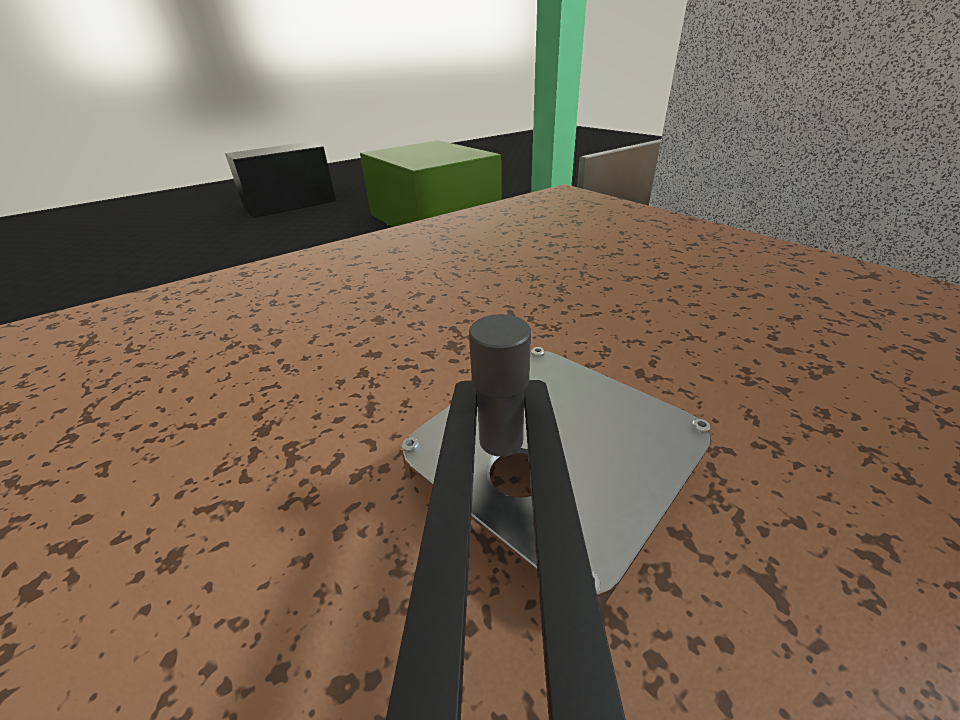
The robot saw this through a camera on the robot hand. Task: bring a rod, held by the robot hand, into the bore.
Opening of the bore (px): [517, 471]
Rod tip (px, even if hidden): [501, 441]
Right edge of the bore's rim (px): [545, 471]
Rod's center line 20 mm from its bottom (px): [500, 395]
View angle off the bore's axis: 40°
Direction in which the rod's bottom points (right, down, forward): [0.04, 0.81, 0.58]
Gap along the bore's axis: 9.5 mm
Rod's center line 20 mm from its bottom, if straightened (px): [500, 395]
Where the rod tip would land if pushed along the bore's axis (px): [501, 460]

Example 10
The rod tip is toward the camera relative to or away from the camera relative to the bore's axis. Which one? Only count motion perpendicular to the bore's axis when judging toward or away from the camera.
Away

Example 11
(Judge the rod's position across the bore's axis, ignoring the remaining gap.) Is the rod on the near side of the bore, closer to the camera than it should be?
No

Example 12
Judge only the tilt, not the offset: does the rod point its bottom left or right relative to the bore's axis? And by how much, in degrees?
0°

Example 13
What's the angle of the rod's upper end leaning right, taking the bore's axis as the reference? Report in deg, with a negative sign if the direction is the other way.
0
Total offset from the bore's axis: 7.0 mm
